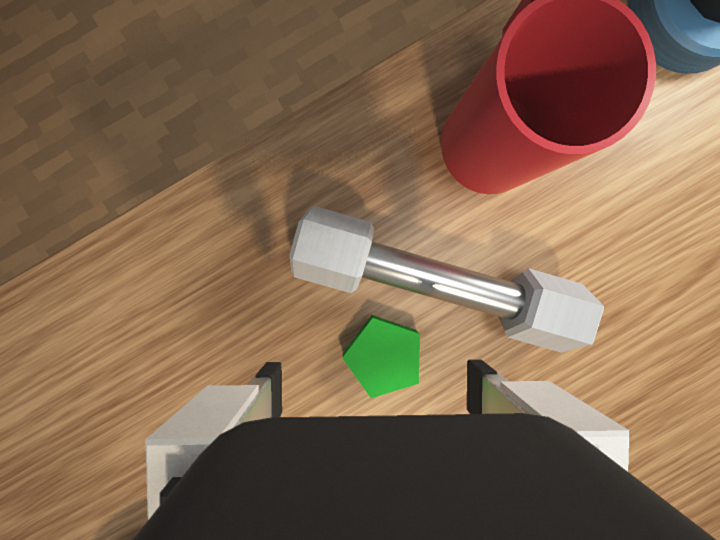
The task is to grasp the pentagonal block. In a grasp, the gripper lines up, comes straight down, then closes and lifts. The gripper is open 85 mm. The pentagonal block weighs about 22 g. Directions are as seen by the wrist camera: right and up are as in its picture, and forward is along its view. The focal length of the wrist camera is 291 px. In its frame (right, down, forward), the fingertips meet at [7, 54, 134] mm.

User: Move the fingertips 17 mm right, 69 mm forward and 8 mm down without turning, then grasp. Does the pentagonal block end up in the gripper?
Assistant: Yes.

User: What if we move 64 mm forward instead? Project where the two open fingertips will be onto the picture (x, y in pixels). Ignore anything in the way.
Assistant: [307, 349] and [432, 348]

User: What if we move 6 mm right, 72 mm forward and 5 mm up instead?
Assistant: [318, 338] and [437, 337]
